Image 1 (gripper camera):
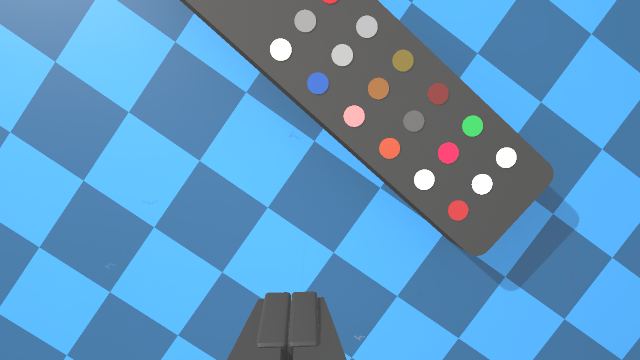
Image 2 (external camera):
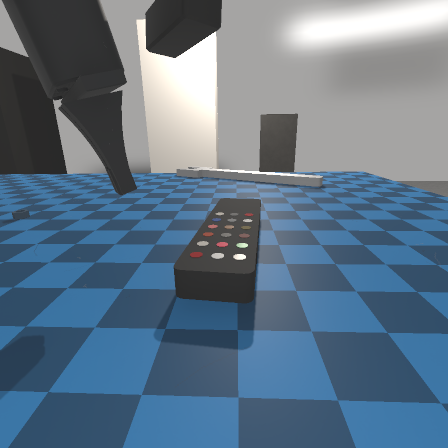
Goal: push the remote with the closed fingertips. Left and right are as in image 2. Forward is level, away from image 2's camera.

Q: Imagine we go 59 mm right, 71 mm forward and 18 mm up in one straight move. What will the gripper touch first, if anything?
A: Nothing
